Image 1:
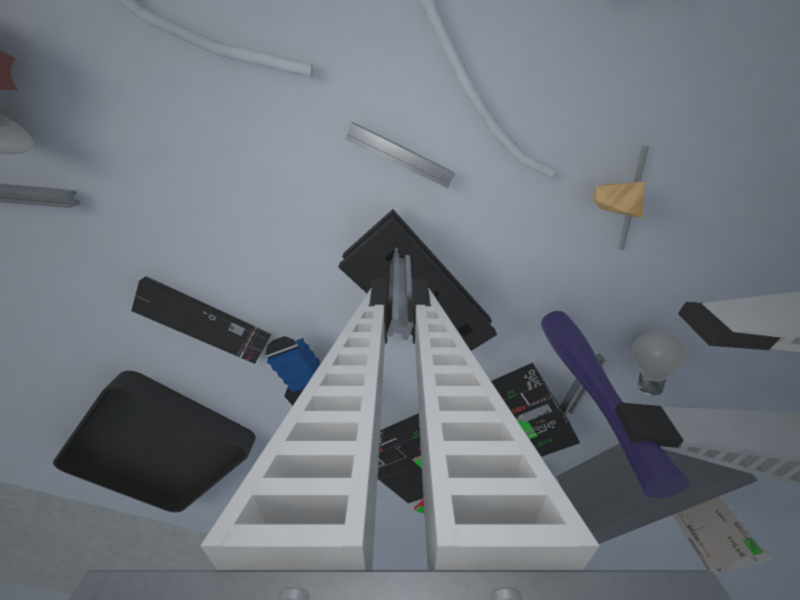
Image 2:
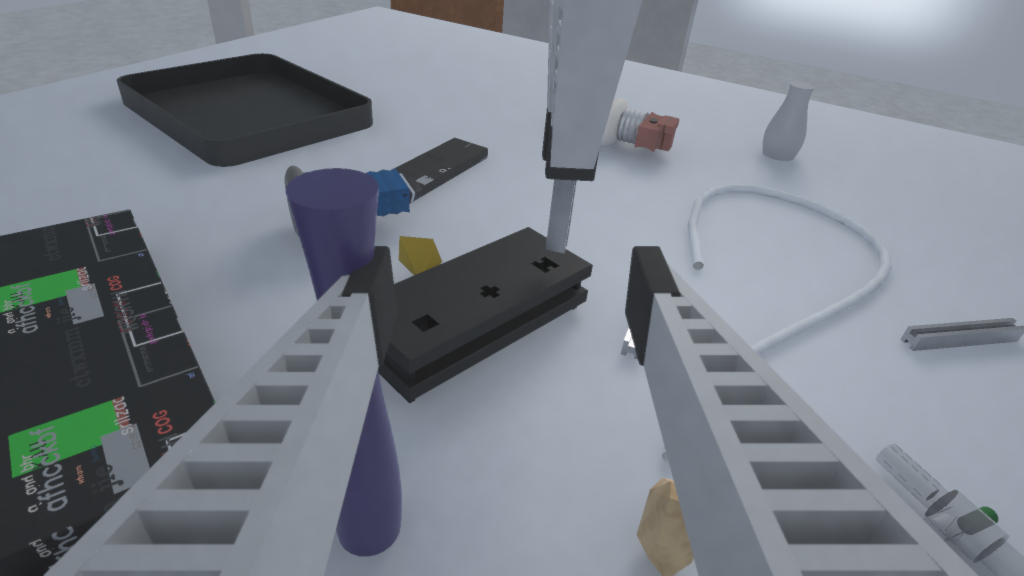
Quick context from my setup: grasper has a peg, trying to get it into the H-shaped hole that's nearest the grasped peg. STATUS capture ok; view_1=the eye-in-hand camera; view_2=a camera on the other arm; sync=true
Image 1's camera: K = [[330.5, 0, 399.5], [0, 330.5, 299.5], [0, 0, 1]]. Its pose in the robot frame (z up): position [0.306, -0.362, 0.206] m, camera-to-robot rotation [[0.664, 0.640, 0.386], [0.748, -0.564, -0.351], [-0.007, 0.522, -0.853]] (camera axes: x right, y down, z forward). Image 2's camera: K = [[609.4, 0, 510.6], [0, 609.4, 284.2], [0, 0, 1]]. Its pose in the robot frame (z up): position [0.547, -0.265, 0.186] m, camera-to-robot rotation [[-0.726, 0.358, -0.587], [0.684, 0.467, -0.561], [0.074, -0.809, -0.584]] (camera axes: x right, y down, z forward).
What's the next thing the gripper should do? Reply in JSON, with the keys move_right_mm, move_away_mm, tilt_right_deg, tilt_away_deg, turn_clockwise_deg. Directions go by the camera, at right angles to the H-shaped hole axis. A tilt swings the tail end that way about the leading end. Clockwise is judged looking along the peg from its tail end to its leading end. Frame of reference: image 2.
{"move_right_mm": -4.2, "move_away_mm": 1.8, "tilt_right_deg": 0, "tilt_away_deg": 0, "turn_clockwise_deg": 32}
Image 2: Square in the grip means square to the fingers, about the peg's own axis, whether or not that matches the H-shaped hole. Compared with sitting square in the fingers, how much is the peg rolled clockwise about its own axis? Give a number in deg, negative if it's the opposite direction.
16
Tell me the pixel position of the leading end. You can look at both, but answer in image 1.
(400, 260)
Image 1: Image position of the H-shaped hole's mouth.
(396, 258)
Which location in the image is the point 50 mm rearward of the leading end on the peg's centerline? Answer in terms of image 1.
(400, 310)
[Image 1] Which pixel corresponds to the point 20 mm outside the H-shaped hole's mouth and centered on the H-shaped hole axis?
(395, 273)
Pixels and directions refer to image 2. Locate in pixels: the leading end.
(556, 246)
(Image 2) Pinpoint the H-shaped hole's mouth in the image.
(545, 264)
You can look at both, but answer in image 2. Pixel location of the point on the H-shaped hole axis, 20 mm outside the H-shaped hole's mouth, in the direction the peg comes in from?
(549, 227)
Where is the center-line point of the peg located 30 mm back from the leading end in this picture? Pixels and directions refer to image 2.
(564, 187)
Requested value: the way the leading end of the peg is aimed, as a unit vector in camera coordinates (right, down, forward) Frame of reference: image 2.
[-0.07, 0.80, 0.59]
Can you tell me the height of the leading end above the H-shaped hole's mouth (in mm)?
11.8 mm
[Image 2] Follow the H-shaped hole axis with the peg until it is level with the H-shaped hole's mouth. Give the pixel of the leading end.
(553, 267)
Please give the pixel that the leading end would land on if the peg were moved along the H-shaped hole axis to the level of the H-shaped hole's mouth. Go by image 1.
(400, 252)
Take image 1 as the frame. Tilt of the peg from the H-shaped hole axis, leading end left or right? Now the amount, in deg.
0 degrees
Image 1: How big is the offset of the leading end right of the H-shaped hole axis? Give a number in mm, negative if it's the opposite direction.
2.3
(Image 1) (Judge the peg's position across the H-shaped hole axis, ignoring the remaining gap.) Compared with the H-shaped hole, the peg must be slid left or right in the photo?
Left
